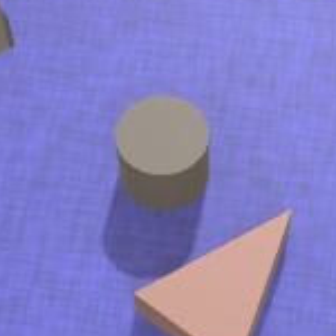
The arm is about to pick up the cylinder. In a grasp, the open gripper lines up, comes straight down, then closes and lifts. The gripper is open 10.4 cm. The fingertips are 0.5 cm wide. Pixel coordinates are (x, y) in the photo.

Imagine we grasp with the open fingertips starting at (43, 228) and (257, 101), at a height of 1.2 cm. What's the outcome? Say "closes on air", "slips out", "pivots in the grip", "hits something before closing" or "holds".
holds
